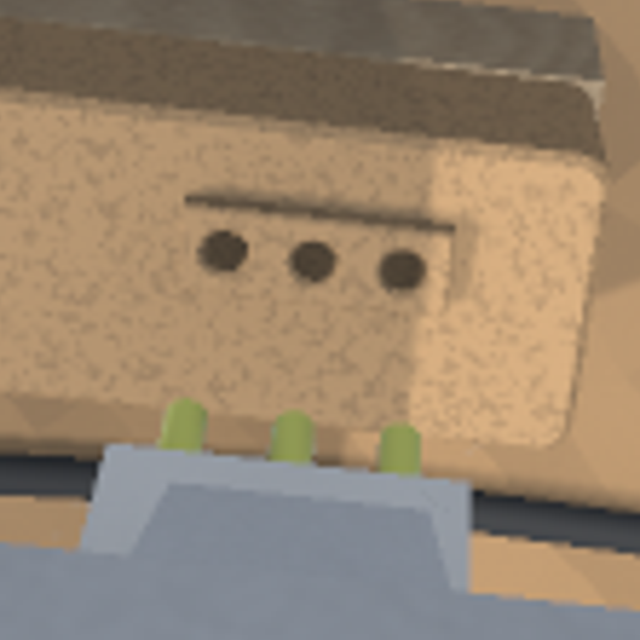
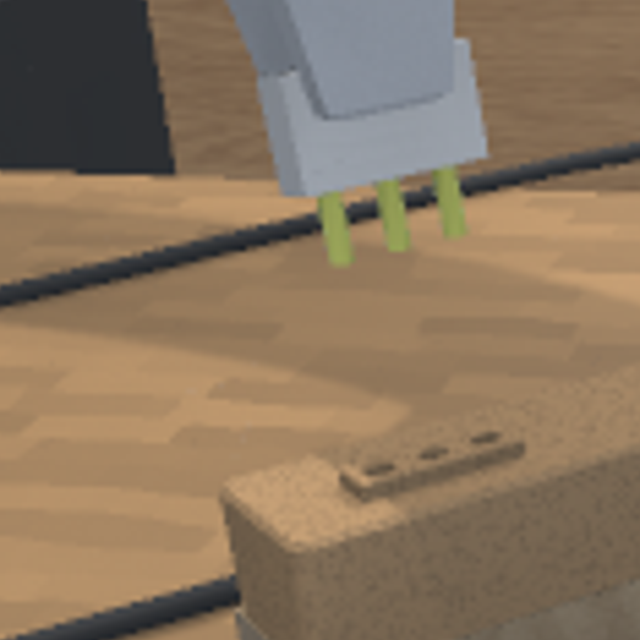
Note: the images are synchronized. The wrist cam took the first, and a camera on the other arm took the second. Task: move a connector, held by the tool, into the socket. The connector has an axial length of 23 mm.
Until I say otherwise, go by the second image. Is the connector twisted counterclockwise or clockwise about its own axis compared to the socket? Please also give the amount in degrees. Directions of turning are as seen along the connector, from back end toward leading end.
0 degrees
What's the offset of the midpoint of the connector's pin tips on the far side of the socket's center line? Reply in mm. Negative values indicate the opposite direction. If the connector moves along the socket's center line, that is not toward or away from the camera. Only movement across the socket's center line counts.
-0.2
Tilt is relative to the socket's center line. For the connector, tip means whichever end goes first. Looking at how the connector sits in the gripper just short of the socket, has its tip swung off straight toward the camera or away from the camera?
Its tip has swung 7° toward the camera.
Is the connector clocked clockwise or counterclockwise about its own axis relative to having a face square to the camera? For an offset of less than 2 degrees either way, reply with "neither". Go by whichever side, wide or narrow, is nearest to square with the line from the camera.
counterclockwise
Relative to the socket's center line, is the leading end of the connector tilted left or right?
right
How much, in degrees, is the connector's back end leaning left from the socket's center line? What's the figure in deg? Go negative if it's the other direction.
3
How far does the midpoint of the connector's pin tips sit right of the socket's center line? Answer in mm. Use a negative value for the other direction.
-0.2
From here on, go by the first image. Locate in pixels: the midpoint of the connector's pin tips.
(294, 427)
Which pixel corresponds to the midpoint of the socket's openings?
(314, 263)
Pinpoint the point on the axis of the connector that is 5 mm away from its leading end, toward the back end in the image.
(288, 471)
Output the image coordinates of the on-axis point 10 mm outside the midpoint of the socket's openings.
(306, 316)
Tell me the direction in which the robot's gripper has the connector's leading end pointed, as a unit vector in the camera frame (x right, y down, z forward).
[0.01, -0.45, 0.89]
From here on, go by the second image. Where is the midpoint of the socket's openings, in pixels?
(431, 452)
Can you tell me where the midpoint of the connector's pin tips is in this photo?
(400, 249)
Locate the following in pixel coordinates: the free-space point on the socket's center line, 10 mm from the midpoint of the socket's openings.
(421, 381)
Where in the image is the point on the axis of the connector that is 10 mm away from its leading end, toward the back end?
(384, 169)
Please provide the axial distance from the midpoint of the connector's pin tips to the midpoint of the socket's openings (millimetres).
27.6
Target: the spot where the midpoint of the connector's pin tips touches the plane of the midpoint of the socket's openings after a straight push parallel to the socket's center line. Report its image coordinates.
(430, 453)
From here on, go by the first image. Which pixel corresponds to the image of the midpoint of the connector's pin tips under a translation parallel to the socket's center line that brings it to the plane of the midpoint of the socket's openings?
(317, 262)
